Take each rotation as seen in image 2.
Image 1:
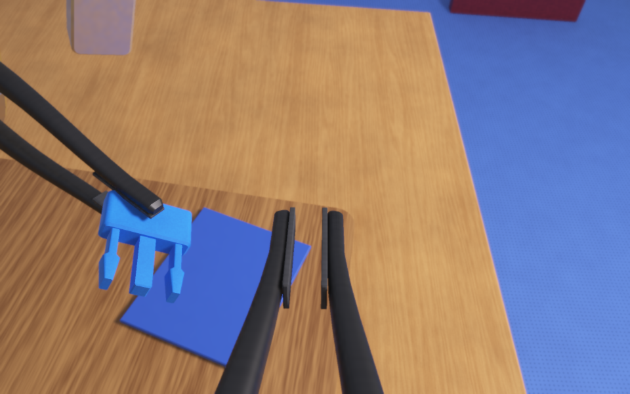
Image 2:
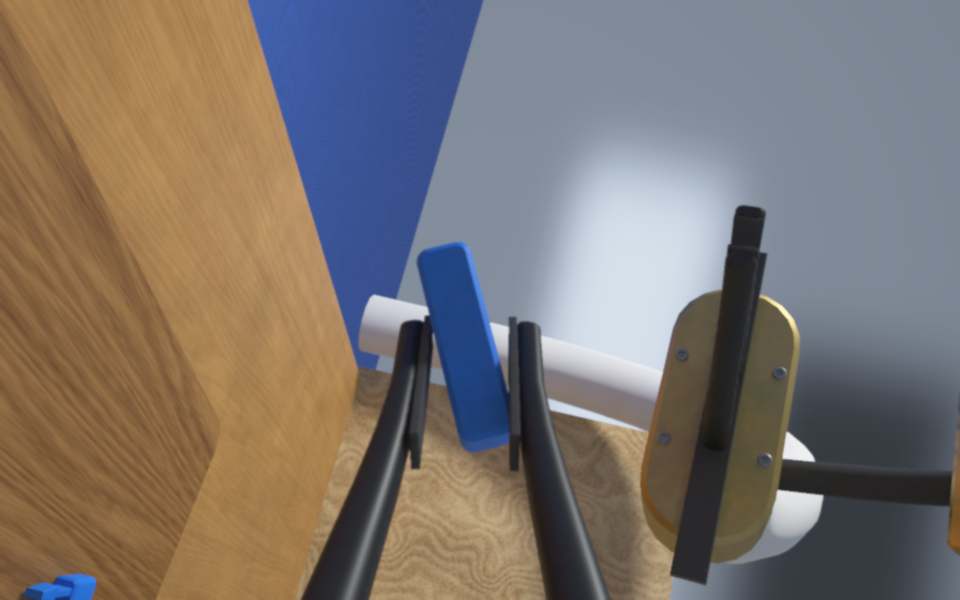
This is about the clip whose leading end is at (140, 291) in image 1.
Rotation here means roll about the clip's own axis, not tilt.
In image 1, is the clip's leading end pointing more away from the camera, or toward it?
toward

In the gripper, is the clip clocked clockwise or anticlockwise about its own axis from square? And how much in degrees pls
anticlockwise, 15°

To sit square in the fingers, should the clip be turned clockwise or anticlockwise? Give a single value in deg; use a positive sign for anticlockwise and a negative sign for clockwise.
-15
